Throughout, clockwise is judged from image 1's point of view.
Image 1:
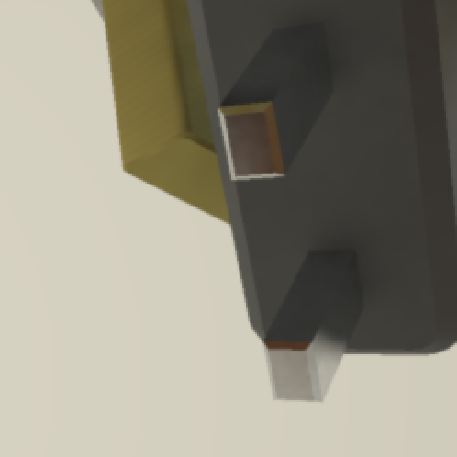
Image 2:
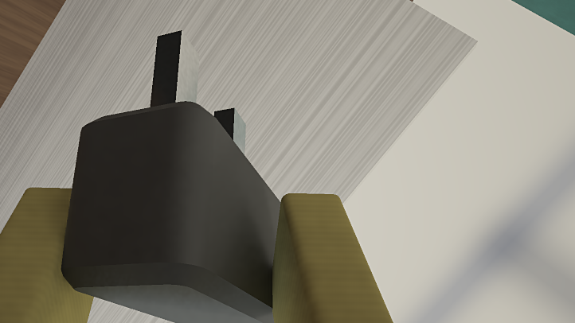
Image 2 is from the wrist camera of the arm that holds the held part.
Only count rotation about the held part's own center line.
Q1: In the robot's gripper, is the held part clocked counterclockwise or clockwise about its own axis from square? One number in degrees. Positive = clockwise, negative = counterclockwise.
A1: 25
